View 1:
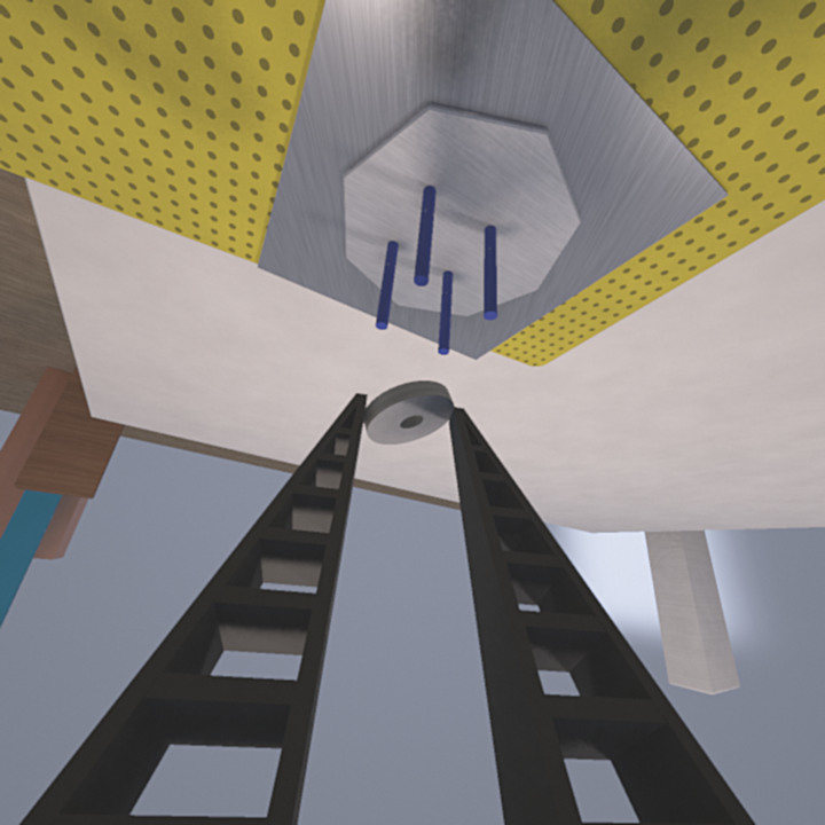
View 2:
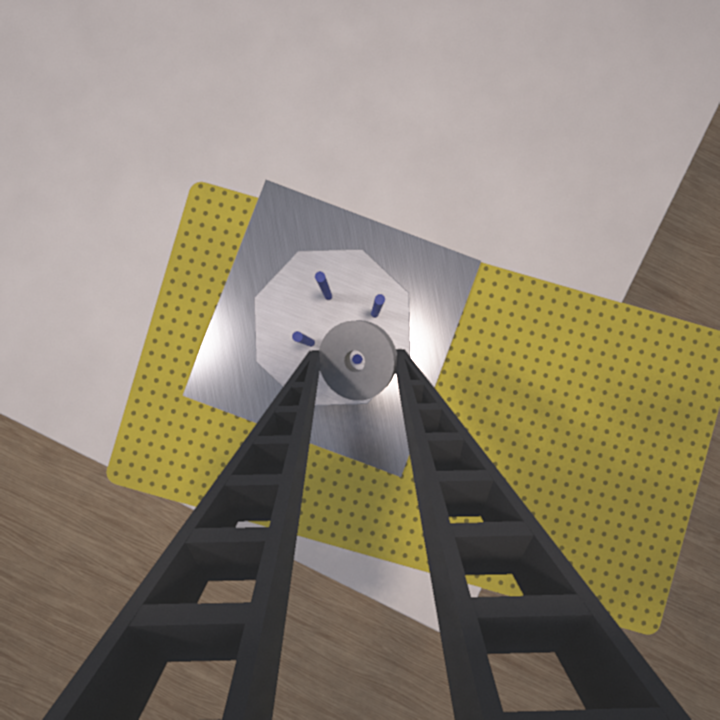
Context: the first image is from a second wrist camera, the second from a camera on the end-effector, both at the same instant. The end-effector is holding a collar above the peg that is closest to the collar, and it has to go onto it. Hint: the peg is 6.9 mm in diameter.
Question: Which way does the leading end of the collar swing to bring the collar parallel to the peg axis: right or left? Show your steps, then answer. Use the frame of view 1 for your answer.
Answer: Leading end at x=406, y=407
10 mm back along its center line: x=414, y=430
If it were straight, that would be at x=404, y=432
The difference has a component of 10.1 px right
At about 2.72 px/mm, that's 10.1 / 2.72 = 3.7 mm
Its tail end leans asin(3.7 / 10) = 22° that way, so its leading end points left
=> Right

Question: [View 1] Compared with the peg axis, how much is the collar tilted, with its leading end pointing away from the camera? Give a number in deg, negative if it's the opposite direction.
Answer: 7

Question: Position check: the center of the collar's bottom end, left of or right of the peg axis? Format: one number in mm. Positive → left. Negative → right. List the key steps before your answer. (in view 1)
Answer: Leading end at x=406, y=407, peg at x=421, y=281
Gap along the axis ≈ 63.4 mm
Pushed straight on, it lands at x=419, y=279
Its miss has a component of 2.0 px left
Scale that way ≈ 2.22 px/mm
Offset = 2.0 / 2.22 = 0.9 mm
=> 0.9
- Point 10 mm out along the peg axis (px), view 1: x=419, y=298
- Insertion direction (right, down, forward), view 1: [0.08, -0.91, 0.40]
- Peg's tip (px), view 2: x=357, y=359
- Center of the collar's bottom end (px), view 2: x=359, y=359
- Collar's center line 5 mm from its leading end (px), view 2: x=355, y=360
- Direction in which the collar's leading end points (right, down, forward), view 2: [0.35, -0.15, 0.93]
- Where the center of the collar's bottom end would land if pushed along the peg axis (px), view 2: x=359, y=360

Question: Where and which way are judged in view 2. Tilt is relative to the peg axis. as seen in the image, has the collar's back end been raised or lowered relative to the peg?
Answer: it's been lowered.
